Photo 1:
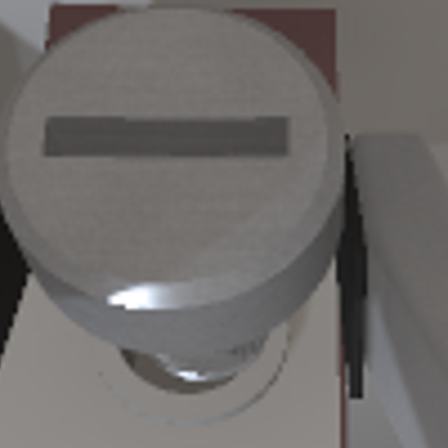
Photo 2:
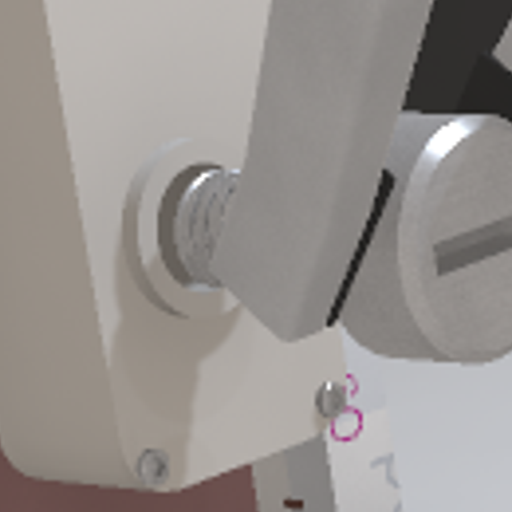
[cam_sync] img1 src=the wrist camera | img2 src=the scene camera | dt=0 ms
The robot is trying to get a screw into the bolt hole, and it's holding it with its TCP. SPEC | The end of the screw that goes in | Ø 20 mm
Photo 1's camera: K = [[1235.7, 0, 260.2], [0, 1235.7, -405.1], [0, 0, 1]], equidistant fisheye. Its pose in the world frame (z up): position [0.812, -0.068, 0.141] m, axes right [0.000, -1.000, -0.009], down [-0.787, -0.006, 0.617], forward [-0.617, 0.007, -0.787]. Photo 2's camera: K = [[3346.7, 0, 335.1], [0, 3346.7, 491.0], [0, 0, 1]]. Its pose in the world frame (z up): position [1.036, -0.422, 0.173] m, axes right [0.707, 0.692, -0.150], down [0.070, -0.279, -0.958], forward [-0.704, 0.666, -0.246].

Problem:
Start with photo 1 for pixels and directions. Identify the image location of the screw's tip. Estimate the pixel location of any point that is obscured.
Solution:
[205, 321]
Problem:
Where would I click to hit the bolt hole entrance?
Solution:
[187, 327]
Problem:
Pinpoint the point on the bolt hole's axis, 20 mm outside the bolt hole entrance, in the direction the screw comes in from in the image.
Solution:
[180, 284]
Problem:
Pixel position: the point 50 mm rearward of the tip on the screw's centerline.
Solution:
[173, 175]
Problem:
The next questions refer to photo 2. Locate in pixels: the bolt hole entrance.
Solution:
[204, 228]
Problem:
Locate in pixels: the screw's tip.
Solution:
[214, 228]
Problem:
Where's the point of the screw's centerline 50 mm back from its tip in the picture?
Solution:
[445, 237]
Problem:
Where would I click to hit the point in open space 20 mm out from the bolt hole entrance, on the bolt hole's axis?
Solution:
[289, 229]
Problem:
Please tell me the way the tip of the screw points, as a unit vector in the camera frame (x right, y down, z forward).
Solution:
[-0.73, -0.08, 0.68]
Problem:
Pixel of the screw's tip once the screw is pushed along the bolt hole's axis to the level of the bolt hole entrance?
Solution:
[191, 227]
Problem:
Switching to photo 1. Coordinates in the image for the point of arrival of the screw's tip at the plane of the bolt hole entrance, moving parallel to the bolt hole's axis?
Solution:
[206, 332]
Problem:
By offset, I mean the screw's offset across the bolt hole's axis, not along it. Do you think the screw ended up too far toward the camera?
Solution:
Yes
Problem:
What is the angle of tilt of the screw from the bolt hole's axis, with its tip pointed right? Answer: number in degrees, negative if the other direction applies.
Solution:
1.7
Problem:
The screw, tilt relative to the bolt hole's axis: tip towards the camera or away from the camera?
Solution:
Towards
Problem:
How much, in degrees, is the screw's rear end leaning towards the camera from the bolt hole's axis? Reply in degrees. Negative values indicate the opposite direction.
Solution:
-1.6
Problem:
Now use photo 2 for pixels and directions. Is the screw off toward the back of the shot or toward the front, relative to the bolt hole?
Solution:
Toward the front
